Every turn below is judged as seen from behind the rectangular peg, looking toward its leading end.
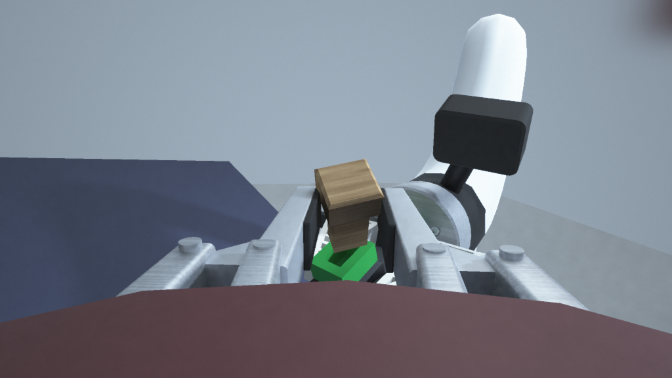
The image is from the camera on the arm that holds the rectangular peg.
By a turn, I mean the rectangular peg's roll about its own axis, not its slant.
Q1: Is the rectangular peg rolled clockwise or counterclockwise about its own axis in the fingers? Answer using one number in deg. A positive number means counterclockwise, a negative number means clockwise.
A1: 18
